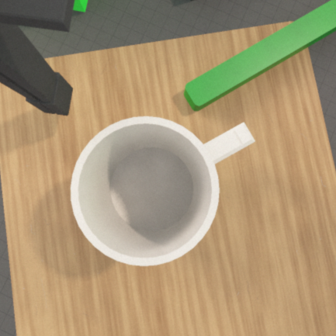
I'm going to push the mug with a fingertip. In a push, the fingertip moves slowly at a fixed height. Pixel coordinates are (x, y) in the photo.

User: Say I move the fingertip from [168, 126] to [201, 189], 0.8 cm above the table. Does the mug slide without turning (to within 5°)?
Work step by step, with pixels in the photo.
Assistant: In the photo, it goes mostly down.
The center of mass is at [158, 184].
The push's line passes right of the center of mass.
Pushing down, right of the center of mass, turns it clockwise.
Answer: No.
